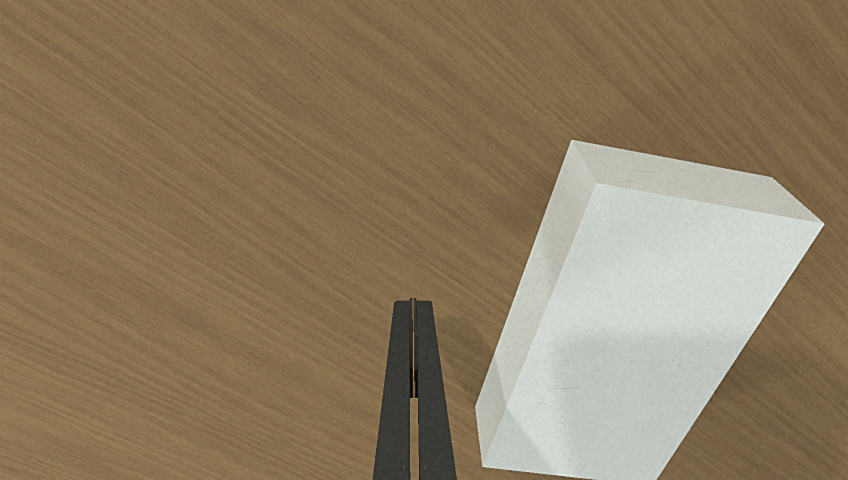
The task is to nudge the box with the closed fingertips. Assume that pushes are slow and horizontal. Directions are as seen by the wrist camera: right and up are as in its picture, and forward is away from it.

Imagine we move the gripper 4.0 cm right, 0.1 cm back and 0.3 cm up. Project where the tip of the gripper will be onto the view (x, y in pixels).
(591, 299)

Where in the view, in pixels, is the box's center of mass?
(616, 332)

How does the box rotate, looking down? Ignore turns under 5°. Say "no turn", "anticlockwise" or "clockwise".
clockwise

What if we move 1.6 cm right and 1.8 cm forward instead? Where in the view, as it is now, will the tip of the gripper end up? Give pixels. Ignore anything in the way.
(477, 303)

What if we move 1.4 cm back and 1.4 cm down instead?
(411, 389)

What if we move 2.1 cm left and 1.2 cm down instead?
(318, 365)
